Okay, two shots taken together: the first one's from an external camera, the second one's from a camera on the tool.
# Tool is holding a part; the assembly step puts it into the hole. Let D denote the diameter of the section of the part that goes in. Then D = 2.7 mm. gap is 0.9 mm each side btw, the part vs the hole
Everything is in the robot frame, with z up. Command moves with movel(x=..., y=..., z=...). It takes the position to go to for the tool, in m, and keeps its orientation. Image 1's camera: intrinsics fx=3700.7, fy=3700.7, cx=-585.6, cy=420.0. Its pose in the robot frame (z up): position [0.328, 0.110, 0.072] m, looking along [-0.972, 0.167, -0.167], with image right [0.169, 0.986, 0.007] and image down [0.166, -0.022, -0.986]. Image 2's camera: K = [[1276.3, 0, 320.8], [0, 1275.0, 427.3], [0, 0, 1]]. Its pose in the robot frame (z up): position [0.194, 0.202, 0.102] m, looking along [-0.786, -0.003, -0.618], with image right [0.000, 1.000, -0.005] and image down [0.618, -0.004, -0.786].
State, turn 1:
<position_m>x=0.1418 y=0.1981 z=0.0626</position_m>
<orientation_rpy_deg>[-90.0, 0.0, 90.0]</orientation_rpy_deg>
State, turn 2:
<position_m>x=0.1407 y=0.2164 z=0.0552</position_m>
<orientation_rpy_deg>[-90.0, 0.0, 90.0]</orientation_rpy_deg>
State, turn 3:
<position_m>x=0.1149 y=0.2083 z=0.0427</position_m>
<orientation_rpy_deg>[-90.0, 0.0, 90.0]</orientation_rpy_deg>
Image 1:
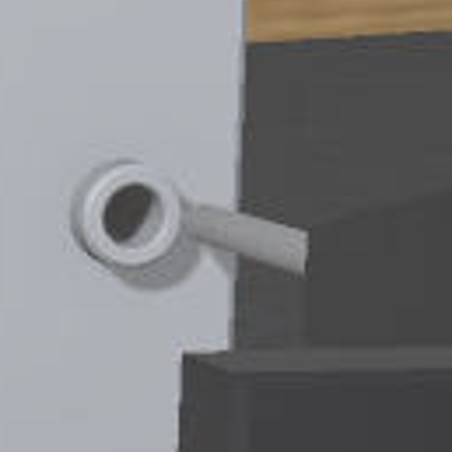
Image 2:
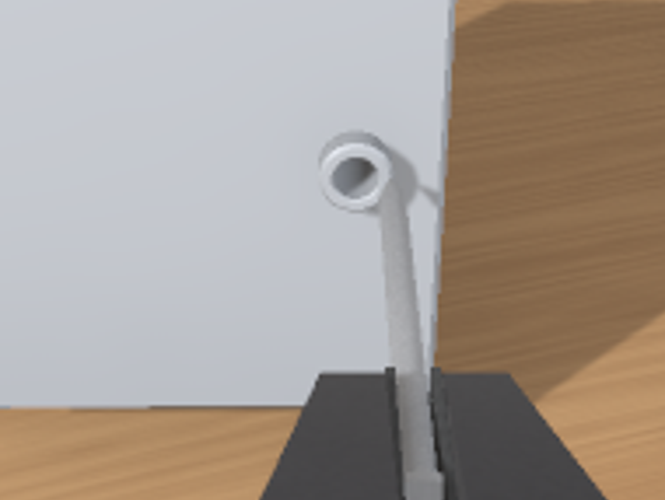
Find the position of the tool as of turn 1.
x=0.1418 y=0.1981 z=0.0626
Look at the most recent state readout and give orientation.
[-90.0, 0.0, 90.0]
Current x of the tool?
0.1149
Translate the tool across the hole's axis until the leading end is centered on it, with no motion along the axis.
movel(x=0.1149, y=0.2048, z=0.0427)
